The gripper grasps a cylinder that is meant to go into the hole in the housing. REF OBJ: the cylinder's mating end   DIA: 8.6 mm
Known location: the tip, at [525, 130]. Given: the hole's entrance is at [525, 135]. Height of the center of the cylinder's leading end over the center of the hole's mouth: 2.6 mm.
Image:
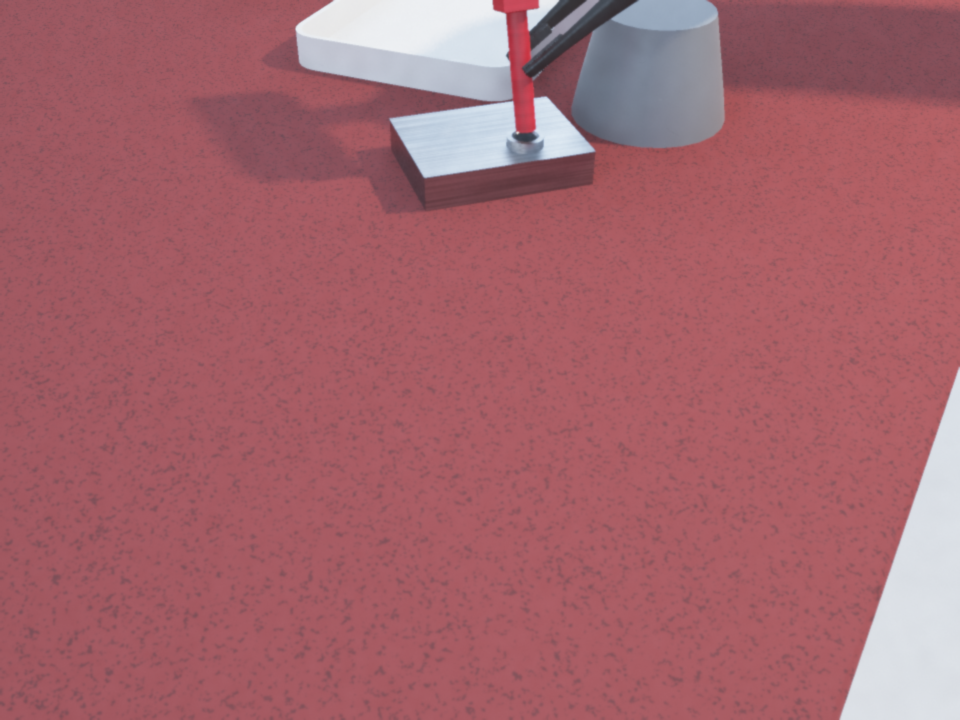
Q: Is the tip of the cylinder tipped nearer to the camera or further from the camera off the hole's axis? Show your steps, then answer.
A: If it were straight, the cylinder would be seen about 64° from end-on
It's seen about 77° from end-on
Its tail end leans 77 - 64 = 13° further from the camera, so its tip points nearer to the camera
Answer: nearer
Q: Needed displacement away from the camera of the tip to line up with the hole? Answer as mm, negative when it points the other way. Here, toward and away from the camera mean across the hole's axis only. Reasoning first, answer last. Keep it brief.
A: Tip at [525, 130], hole at [525, 135]
Gap along the axis ≈ 2.6 mm
Pushed straight in, it lands at [525, 135]
Its miss has a component of 0.4 px nearer to the camera
Scale that way ≈ 1.1 px/mm
Offset = 0.4 / 1.1 = 0.4 mm
Answer: 0.4
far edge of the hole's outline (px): [525, 130]
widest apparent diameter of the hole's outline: 24 px
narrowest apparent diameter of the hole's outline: 11 px
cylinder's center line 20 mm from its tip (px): [521, 80]
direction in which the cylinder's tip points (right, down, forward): [0.10, 0.90, 0.43]
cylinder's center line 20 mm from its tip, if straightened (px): [527, 83]
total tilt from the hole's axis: 14°
